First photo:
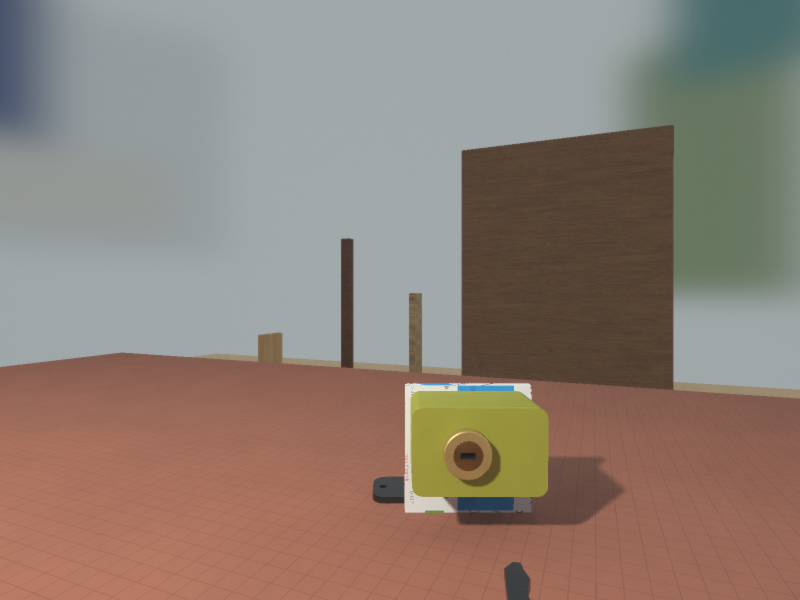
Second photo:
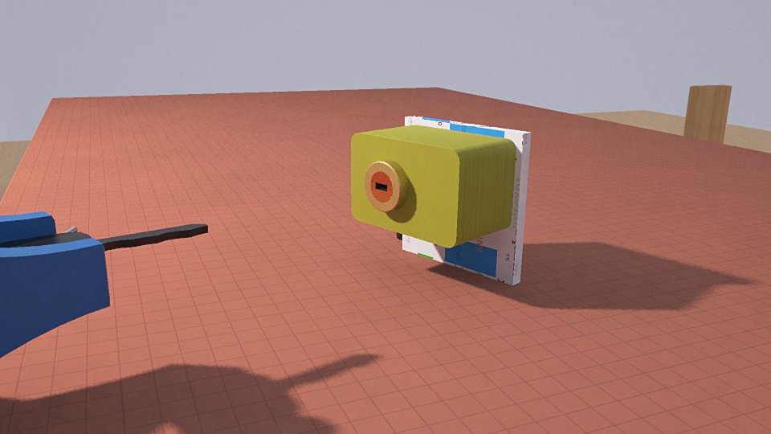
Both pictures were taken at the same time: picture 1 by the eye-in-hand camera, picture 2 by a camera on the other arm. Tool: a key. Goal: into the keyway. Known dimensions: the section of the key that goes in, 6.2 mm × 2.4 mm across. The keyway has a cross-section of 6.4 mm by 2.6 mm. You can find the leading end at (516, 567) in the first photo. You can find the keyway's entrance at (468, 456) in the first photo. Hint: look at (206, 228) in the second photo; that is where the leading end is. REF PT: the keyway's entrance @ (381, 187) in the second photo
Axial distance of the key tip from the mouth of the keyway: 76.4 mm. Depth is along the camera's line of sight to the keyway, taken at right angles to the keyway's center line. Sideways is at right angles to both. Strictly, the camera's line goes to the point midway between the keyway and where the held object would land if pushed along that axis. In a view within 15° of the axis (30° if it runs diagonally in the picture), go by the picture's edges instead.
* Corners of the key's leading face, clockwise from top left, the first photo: (512, 561), (520, 562), (520, 572), (512, 571)
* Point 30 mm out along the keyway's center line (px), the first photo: (481, 486)
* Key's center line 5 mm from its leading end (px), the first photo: (518, 579)
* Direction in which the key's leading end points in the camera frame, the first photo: [0.15, 0.00, 0.99]
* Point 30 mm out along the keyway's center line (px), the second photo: (321, 200)
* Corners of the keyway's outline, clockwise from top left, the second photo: (375, 182), (387, 185), (387, 191), (375, 188)
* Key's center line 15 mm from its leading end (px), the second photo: (157, 236)
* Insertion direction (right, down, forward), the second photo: [0.70, -0.19, 0.68]
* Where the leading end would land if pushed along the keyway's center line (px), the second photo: (382, 188)
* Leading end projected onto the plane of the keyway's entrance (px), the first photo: (469, 456)

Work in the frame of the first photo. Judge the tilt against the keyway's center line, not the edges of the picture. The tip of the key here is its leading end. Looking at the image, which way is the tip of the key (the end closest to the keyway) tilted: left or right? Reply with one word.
right

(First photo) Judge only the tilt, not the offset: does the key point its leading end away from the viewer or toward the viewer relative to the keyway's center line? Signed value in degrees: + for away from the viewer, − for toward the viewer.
4

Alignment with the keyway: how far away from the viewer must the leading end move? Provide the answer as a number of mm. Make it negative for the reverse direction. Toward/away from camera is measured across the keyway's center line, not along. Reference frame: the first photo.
0
